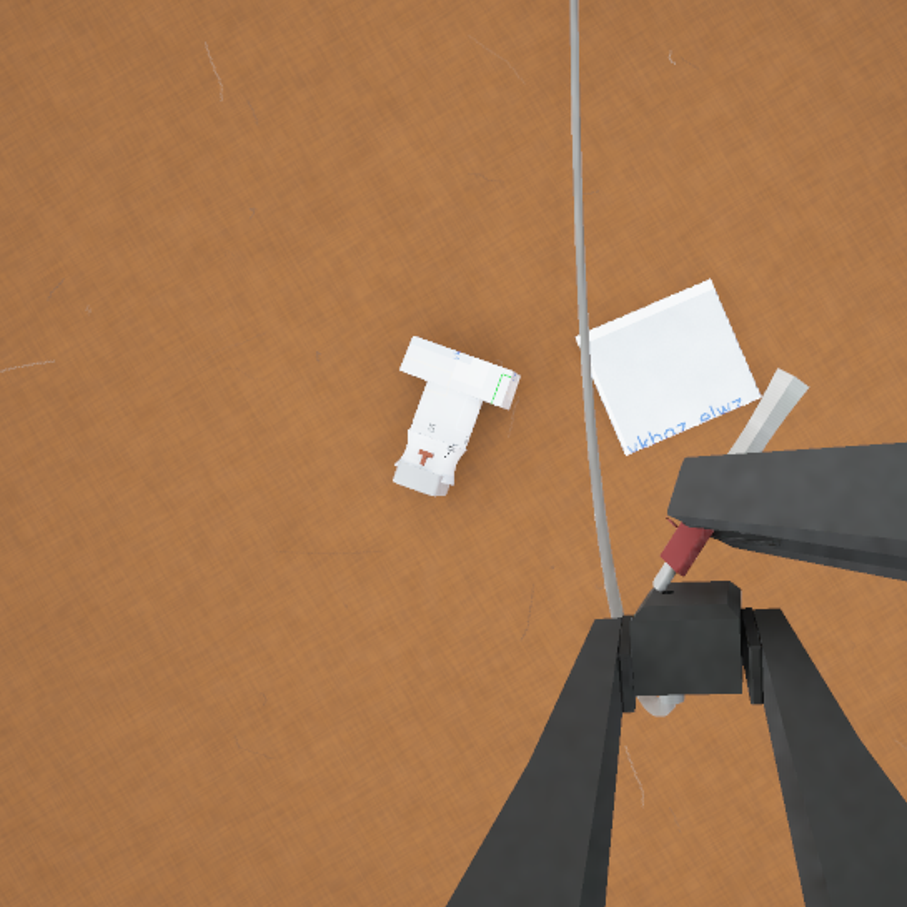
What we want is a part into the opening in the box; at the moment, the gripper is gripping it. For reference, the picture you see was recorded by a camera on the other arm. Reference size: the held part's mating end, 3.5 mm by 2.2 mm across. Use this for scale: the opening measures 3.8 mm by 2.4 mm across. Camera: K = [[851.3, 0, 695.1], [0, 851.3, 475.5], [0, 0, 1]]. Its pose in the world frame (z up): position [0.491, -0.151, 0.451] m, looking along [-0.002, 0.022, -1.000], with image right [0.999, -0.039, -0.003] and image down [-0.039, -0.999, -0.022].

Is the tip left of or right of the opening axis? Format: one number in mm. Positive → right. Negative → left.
-2.1

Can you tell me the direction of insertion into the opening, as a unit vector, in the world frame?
[0.00, -1.00, -0.06]

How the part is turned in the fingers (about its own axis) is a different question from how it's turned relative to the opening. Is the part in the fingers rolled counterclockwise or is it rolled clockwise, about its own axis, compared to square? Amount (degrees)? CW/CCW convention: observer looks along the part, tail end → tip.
Can't tell exactly from this view: somewhere between 34° clockwise and 10° counterclockwise. A closer look or another angle would help.

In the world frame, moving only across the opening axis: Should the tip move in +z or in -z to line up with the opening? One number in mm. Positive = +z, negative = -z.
0.3

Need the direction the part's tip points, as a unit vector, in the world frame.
[-0.57, -0.82, -0.09]

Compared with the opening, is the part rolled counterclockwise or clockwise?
Counterclockwise

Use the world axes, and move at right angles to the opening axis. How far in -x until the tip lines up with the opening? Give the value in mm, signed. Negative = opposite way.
-2.1

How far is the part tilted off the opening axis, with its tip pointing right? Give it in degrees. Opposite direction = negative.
-35

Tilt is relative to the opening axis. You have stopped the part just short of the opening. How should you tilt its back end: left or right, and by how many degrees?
Left, 35°
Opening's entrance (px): [668, 592]
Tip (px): [657, 588]
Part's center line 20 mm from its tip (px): [711, 505]
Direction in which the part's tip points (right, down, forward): [-0.54, 0.84, 0.07]

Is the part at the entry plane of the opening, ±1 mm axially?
Yes
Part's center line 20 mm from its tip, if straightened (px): [653, 489]
